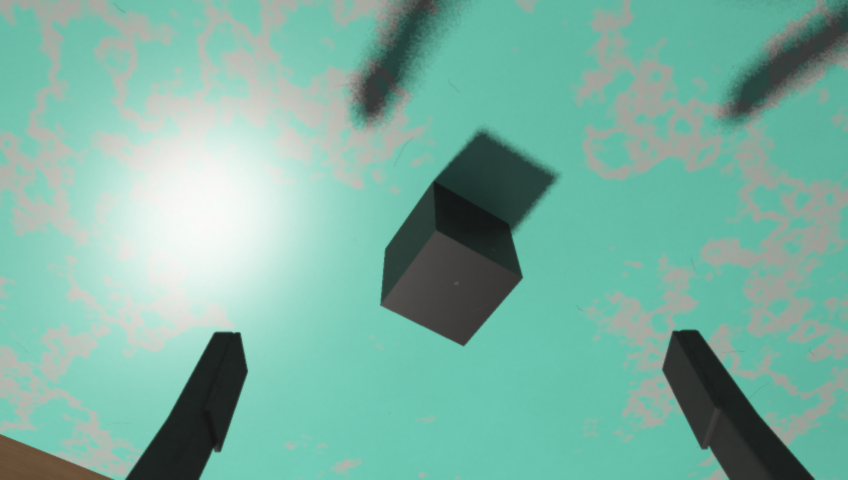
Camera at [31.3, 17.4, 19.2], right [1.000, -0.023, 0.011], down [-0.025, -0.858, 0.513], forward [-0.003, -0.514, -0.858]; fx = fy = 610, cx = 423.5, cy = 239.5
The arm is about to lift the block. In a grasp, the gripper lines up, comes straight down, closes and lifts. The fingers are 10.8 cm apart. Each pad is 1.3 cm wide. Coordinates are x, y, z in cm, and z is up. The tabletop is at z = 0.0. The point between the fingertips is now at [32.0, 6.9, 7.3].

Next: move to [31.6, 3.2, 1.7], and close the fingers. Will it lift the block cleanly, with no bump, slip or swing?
No

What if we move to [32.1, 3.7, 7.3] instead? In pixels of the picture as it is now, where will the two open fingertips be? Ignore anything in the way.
[267, 438] and [648, 436]
